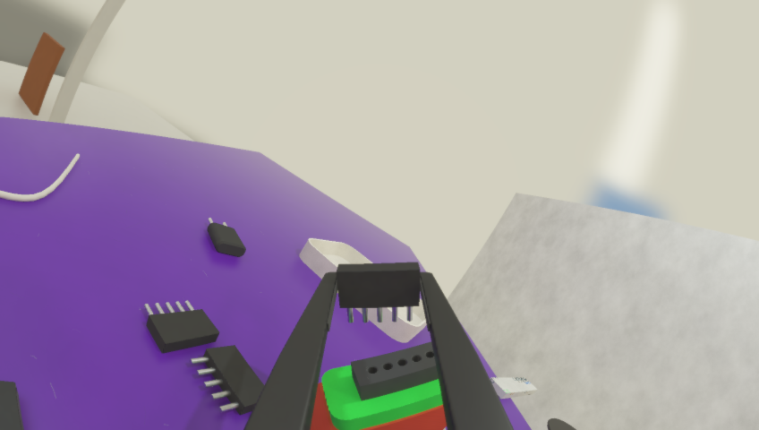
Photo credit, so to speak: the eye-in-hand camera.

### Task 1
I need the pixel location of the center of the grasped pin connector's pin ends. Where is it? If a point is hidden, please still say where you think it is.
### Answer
(380, 320)

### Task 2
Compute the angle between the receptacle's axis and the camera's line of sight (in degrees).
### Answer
44

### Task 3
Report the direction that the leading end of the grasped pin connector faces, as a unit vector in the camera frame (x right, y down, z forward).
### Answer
[0.03, 0.97, 0.25]

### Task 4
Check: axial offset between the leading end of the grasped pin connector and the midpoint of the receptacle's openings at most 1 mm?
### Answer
No

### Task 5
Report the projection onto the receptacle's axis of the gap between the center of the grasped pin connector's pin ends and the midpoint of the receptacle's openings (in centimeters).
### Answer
1.30

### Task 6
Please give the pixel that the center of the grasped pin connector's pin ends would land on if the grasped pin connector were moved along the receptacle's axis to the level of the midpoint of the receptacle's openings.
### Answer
(380, 338)

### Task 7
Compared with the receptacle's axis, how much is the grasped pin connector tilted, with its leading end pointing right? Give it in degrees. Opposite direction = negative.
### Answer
1

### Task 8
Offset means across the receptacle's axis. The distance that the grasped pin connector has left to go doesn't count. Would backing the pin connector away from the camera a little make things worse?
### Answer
Yes

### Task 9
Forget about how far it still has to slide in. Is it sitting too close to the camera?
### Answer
No

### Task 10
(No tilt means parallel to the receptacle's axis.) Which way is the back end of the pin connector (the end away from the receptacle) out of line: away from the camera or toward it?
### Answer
Away from the camera

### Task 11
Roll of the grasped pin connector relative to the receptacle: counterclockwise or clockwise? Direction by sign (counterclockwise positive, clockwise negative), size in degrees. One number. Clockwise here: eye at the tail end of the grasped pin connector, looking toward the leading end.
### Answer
-18
